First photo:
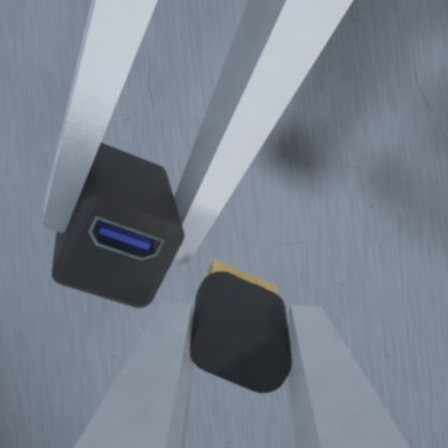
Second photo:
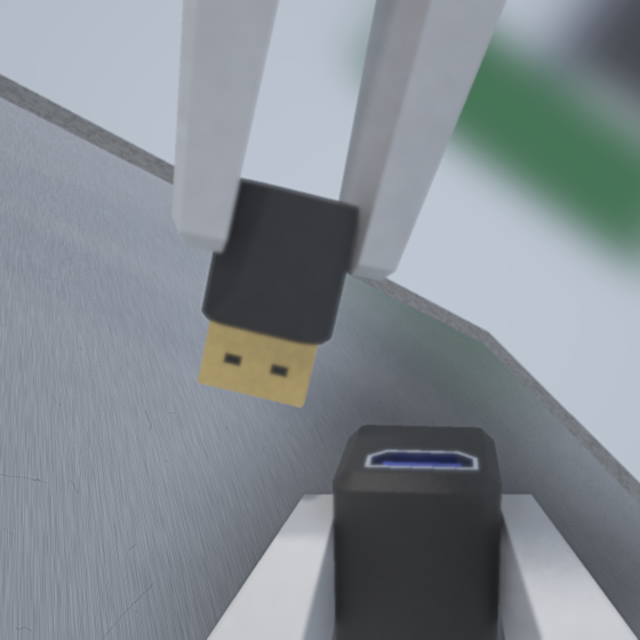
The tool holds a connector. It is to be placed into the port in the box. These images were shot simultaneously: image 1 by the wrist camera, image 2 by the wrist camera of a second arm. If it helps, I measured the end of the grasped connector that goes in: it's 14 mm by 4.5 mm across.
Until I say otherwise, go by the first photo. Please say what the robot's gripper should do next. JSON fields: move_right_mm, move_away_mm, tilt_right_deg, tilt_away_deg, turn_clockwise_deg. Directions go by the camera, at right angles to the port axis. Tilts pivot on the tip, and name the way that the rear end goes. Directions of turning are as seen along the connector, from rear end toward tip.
{"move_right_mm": -20.8, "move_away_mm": -9.8, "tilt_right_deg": 11, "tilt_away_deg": 8, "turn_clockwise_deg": 2}
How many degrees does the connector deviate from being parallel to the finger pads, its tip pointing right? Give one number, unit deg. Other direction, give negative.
0
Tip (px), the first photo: (240, 280)
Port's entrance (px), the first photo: (125, 240)
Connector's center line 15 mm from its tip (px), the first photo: (240, 319)
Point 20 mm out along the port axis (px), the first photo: (130, 293)
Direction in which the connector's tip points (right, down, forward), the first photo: [0.02, -0.24, 0.97]
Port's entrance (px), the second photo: (422, 459)
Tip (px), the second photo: (253, 390)
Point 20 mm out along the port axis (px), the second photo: (422, 321)
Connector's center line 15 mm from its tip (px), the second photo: (276, 282)
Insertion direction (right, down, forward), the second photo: [0.00, 0.99, 0.17]
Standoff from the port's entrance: 11.3 mm
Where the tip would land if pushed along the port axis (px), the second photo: (256, 470)
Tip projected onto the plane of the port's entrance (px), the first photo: (229, 253)
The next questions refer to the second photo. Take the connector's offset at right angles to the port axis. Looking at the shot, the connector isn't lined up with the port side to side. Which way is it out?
Left
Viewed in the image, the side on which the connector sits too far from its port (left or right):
Left
